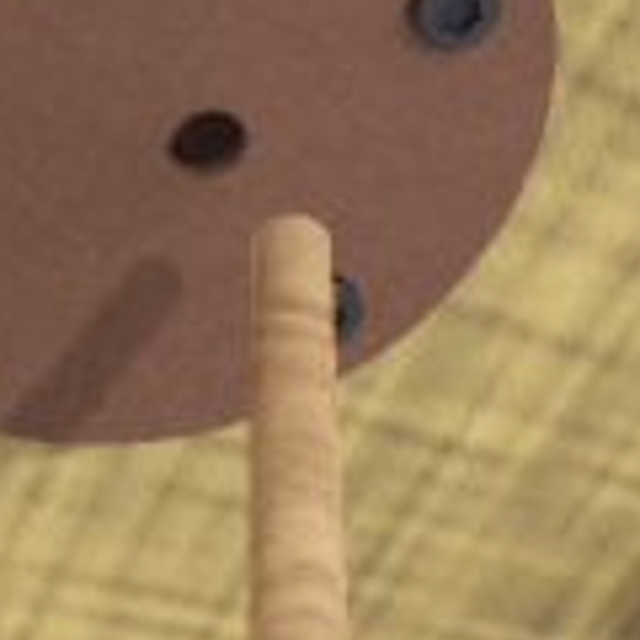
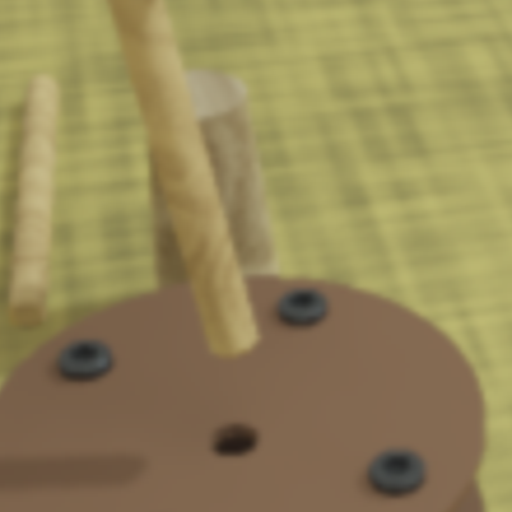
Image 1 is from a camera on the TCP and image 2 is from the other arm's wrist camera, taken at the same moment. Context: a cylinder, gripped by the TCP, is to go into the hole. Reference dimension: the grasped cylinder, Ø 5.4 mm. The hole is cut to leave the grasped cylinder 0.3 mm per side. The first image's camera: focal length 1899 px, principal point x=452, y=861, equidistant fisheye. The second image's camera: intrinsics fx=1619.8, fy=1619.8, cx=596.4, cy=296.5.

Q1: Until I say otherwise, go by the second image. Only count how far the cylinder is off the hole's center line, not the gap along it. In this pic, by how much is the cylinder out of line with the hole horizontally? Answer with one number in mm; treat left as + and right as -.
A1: -1.4 mm
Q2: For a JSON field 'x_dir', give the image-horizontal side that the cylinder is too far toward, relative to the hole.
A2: right
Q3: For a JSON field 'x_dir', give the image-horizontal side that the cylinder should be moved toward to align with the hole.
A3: left
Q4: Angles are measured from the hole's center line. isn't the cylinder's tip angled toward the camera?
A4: yes
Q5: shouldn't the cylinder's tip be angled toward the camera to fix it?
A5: no
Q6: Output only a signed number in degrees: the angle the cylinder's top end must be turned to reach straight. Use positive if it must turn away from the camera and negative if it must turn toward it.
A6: -12
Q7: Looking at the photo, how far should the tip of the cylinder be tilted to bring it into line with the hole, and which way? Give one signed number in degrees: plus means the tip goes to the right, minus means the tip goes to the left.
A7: -8°
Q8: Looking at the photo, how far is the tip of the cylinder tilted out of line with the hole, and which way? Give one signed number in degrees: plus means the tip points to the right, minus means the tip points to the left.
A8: 8°
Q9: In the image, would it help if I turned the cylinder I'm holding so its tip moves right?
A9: No
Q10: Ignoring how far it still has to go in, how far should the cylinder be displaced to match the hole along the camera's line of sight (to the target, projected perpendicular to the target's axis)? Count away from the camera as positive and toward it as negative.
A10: +1.8 mm
